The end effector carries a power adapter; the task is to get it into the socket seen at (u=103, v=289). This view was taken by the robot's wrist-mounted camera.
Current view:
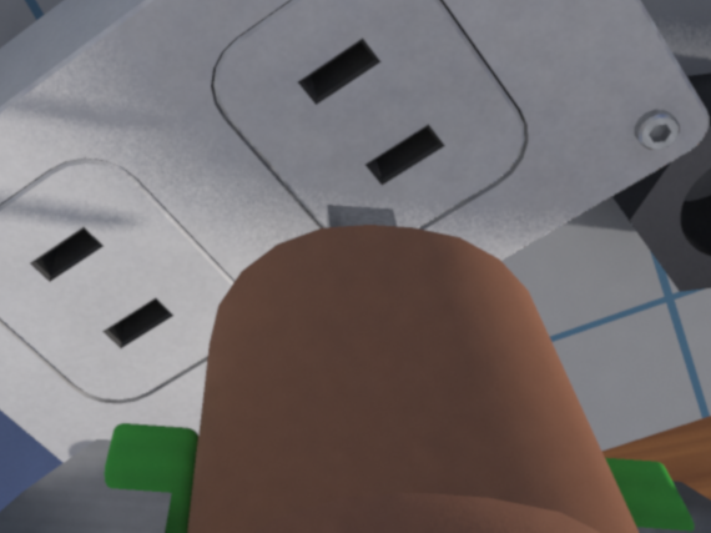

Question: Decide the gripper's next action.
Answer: Swing the power adapter's rear end 3.8° to the right and 5.4° further from the camera, pivoting on its tip. Twist it 40.1° anticlockwise, as seen from its rear end. Shift the power adapter 26.7 mm to the left and 12.1 mm further from the camera. Then slide it straight in.
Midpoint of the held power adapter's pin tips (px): (352, 268)
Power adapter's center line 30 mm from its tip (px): (387, 512)
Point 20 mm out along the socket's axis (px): (79, 425)
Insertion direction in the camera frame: [-0.02, -0.42, 0.91]
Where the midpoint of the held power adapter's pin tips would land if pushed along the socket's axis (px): (337, 200)
